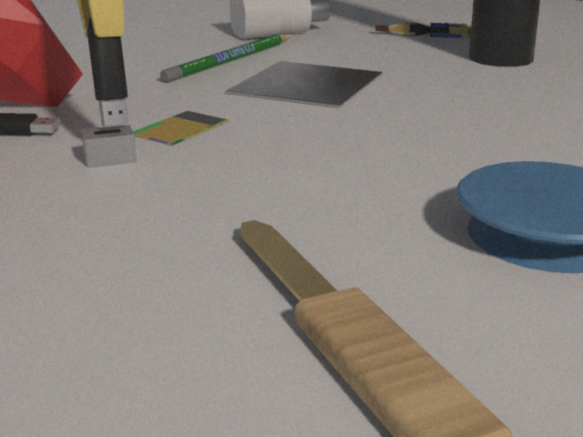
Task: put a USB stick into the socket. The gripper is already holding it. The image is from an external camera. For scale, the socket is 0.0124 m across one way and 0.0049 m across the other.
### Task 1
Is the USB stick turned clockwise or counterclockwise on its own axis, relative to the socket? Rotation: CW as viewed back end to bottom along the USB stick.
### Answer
Counterclockwise

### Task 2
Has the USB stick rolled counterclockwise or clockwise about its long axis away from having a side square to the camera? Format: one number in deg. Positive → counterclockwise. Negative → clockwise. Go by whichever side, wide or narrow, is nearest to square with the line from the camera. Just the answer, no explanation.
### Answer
21

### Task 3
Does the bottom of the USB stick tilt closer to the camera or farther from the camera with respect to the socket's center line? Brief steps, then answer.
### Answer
If it were straight, the USB stick would be seen about 72° from end-on
It's seen about 88° from end-on
Its back end leans 88 - 72 = 16° farther from the camera, so its bottom points closer to the camera
So: Closer

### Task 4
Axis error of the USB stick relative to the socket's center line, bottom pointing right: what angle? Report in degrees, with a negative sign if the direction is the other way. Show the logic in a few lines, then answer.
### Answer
Bottom at [115, 124]
30 mm back along its center line: [107, 60]
If it were straight, that would be at [109, 62]
The difference has a component of 1.5 px left
At about 2.2 px/mm, that's 1.5 / 2.2 = 0.7 mm
Its back end leans asin(0.7 / 30) = 1° that way, so its bottom points right
So: 1
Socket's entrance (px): [107, 131]
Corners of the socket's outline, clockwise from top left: [93, 131], [119, 128], [121, 132], [94, 134]
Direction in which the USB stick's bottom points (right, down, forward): [0.09, 0.98, 0.18]
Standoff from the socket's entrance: 3.1 mm
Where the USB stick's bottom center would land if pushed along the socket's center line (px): [115, 130]
